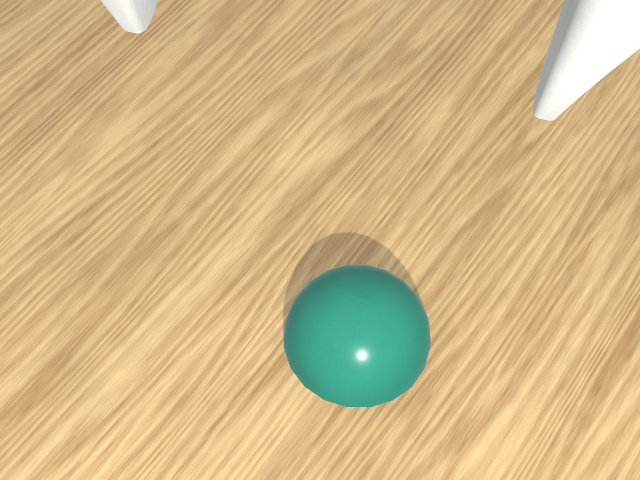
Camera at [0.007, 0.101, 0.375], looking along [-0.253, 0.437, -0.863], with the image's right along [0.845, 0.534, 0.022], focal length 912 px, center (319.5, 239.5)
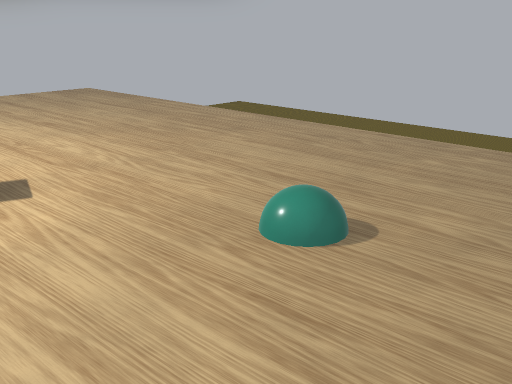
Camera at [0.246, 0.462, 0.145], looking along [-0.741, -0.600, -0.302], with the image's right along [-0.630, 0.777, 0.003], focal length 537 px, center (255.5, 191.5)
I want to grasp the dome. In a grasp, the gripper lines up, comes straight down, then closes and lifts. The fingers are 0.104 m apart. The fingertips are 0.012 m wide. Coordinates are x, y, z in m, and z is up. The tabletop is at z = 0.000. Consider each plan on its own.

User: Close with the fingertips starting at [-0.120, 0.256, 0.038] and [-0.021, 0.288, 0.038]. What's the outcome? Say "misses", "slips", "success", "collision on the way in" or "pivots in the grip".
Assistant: misses

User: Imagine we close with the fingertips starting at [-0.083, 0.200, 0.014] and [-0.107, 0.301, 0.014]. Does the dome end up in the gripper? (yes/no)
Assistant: no
